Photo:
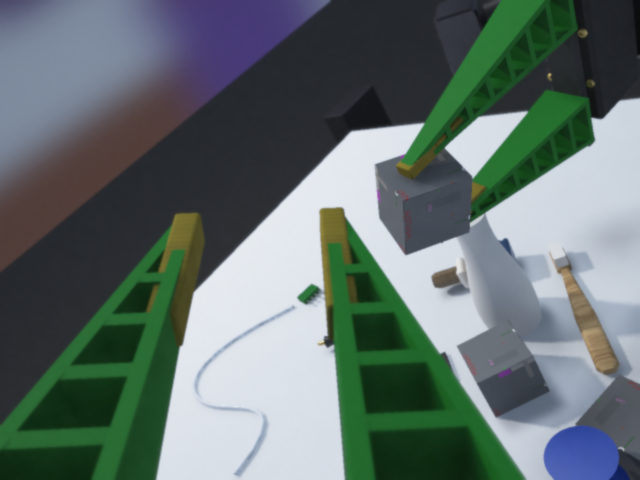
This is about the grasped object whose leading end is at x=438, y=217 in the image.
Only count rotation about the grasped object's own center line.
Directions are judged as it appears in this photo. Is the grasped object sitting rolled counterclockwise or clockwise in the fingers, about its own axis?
Clockwise

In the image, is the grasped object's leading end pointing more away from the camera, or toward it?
Toward
